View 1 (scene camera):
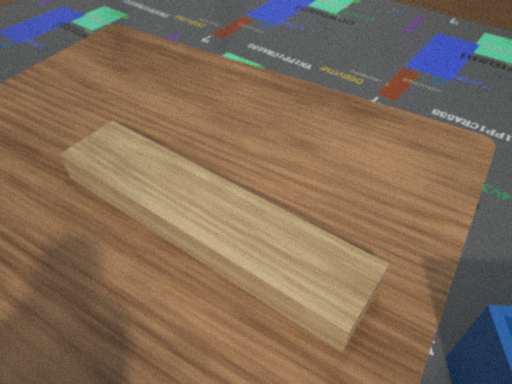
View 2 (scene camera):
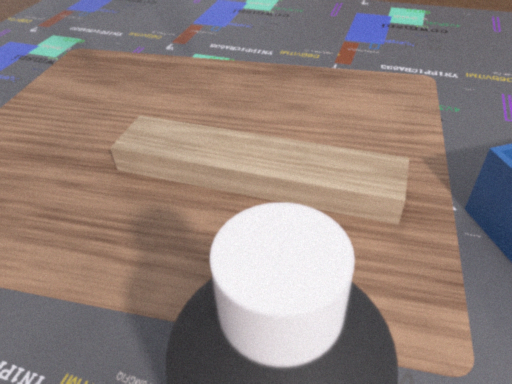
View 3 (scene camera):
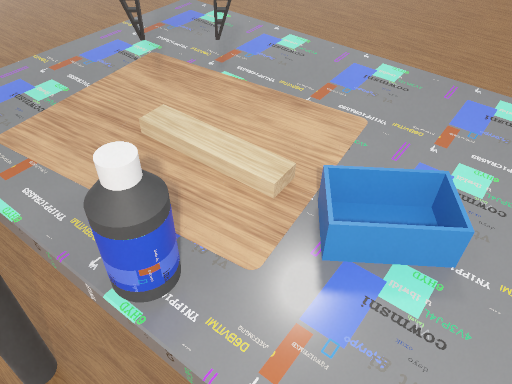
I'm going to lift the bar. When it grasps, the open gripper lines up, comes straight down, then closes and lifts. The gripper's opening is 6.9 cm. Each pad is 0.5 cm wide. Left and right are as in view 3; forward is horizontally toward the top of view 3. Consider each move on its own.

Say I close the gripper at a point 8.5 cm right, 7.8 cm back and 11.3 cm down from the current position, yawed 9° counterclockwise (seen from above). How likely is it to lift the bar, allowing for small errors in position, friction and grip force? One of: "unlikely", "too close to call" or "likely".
unlikely

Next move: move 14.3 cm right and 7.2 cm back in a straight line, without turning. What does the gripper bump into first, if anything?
Nothing

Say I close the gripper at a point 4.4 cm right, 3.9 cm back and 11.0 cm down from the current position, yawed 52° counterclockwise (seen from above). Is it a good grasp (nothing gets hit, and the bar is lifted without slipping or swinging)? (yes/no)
yes

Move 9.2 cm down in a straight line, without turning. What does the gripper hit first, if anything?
Nothing

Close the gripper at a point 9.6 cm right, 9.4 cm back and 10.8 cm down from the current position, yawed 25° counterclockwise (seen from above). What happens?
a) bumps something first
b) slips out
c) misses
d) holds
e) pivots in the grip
b

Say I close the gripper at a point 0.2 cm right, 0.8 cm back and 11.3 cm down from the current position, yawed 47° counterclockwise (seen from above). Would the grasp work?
Yes.

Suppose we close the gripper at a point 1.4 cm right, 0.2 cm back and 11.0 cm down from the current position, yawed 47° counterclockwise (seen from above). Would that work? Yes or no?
Yes

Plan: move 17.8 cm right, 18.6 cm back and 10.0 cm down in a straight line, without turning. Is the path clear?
No

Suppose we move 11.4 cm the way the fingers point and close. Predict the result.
A finger hits the bar on the way in.

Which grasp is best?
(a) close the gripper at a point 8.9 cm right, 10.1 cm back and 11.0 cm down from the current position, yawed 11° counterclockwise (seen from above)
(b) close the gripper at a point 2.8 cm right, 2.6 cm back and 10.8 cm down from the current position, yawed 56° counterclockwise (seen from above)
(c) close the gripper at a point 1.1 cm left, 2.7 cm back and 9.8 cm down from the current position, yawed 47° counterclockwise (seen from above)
(b)

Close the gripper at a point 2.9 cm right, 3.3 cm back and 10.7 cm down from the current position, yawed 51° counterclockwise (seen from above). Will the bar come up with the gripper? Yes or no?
Yes

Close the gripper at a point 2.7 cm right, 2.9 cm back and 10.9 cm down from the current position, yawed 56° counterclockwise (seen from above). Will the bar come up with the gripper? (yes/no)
yes

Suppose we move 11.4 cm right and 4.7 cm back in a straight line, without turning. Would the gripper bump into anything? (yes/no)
no
